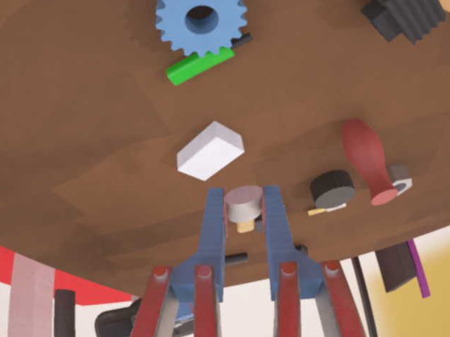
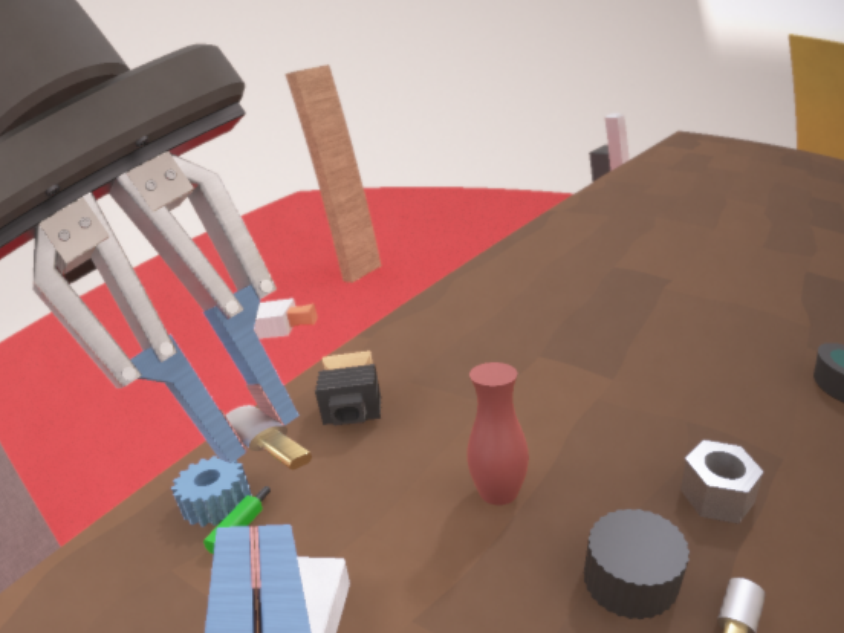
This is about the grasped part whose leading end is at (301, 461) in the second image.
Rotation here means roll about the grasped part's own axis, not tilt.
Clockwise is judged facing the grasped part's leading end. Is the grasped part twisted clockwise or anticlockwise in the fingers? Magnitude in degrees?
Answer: clockwise, 13°

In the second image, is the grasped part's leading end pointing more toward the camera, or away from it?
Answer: toward

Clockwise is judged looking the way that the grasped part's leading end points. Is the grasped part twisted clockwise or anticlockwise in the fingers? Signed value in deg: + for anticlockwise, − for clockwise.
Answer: 13

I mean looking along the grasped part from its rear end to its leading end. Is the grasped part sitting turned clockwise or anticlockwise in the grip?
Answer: anticlockwise
